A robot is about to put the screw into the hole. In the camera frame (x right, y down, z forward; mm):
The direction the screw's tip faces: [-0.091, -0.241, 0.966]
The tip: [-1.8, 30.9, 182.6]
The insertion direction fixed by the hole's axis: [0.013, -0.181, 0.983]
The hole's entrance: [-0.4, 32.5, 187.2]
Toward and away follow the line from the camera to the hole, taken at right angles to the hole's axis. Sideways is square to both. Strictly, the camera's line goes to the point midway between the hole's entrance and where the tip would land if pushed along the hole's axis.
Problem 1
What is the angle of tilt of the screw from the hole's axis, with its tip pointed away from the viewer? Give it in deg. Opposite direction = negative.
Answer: -3.3

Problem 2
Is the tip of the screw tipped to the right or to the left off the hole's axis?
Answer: left

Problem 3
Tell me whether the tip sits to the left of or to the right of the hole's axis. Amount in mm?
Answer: 1.5 mm left

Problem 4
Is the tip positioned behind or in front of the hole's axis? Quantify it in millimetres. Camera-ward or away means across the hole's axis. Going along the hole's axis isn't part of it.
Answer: 2.3 mm in front
